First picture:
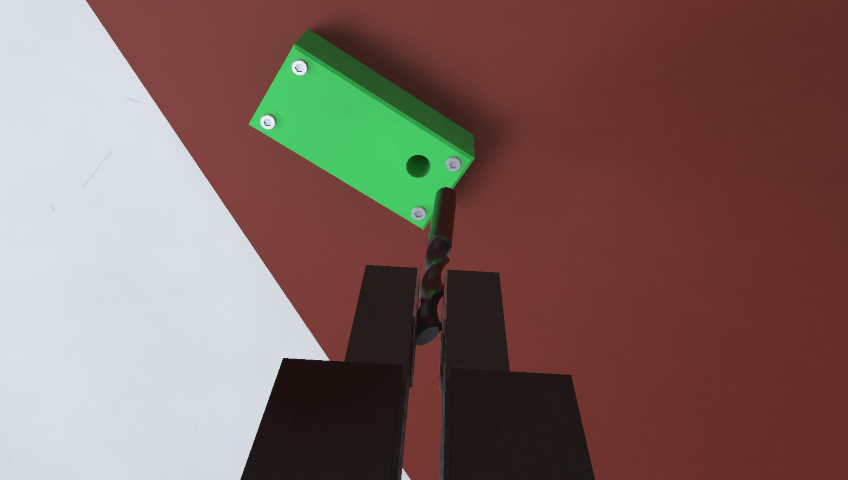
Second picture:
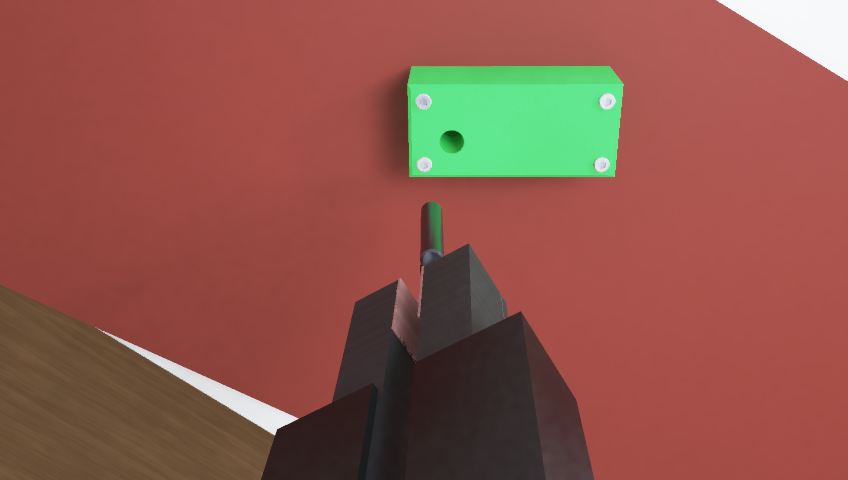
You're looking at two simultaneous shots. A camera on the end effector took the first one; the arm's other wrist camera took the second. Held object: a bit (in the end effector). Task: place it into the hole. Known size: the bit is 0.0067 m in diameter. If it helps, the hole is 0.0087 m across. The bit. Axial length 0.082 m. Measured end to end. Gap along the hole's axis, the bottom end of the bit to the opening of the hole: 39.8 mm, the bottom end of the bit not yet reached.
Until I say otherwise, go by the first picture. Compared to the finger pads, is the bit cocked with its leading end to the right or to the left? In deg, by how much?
2 degrees right
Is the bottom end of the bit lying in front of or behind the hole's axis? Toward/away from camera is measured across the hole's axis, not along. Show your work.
The first picture: leading end at x=446, y=196, hole at x=418, y=166
The second picture: leading end at x=431, y=210, hole at x=451, y=142
Let g be the gap along the axis, d the offset away from the first picture's camera, and s the offset to the right in the first picture
s ≈ 10.0 mm
In the first picture it looks 8.1 mm out along the axis: 0.34 g + 0.94 d - 0.05 s = 8.1
In the second picture it looks 21.5 mm out along the axis: 0.31 g - 0.83 d + 0.47 s = 21.5
Solving: g = 40.0 mm, d = -5.3 mm
So: in front
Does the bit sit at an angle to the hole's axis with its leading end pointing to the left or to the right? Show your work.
Leading end at x=446, y=196
50 mm back along its center line: x=436, y=269
If it were straight, that would be at x=444, y=269
The difference has a component of 7.8 px to the left
At about 3.91 px/mm, that's 7.8 / 3.91 = 2.0 mm
Its back end leans asin(2.0 / 50) = 2° that way, so its leading end points to the right
So: right
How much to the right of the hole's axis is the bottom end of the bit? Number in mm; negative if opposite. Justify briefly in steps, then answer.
Leading end at x=446, y=196, hole at x=418, y=166
Gap along the axis ≈ 39.8 mm
Pushed straight in, it lands at x=447, y=154
Its miss has a component of 27.9 px to the right
Scale that way ≈ 2.78 px/mm
Offset = 27.9 / 2.78 = 10.0 mm
So: 10.0
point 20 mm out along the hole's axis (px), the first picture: x=415, y=186
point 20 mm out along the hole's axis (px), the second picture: x=451, y=161
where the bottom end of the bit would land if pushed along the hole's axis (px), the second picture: x=434, y=167
